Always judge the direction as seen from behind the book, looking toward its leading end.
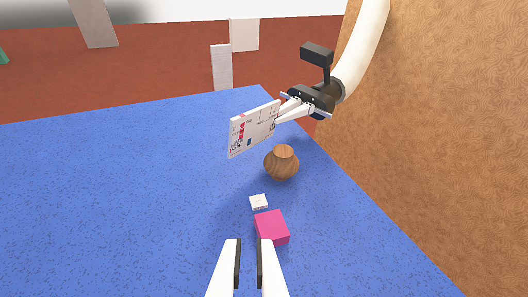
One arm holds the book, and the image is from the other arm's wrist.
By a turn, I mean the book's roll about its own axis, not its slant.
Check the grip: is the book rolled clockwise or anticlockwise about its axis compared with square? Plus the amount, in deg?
6.8 deg anticlockwise
